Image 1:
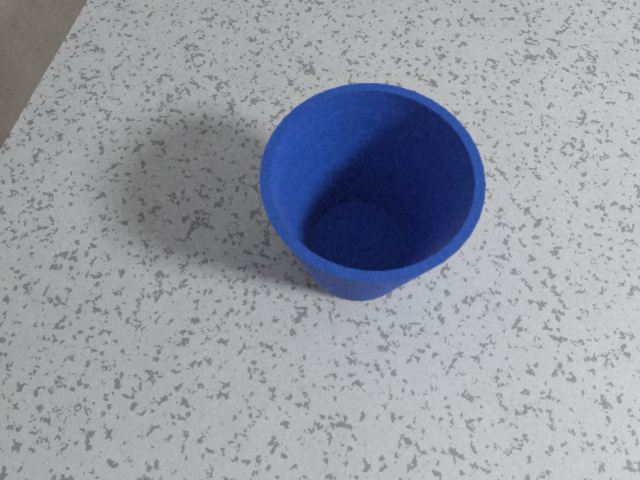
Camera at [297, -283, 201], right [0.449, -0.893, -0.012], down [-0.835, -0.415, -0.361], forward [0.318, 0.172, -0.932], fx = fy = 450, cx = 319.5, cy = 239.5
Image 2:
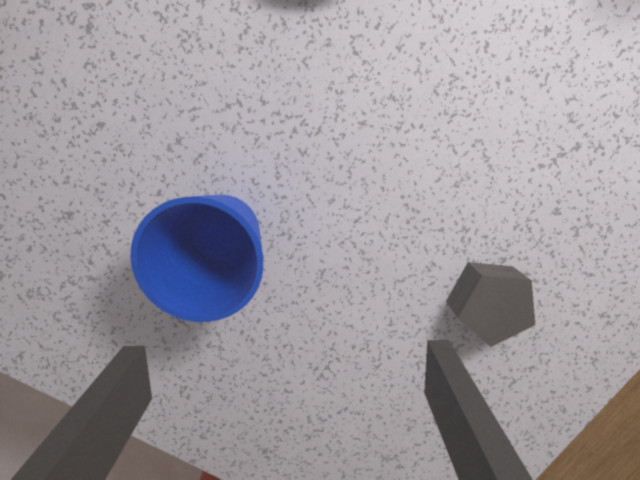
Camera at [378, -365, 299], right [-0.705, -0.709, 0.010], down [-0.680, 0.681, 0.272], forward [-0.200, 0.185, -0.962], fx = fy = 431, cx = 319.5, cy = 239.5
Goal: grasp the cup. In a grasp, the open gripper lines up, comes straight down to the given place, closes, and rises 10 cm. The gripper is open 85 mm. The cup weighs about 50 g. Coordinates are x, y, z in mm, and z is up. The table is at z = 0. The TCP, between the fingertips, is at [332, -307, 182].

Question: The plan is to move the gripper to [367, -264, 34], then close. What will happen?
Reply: It's held firmly, and lifts cleanly.

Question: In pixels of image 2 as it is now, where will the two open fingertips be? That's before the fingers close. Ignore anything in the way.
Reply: [149, 247] and [282, 245]

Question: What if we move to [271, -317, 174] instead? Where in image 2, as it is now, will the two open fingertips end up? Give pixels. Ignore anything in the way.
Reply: [312, 448] and [555, 443]

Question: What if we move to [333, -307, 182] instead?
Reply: [146, 368] and [422, 363]

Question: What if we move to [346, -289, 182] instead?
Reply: [78, 379] and [352, 373]

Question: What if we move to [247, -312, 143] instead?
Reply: [344, 434] and [539, 429]
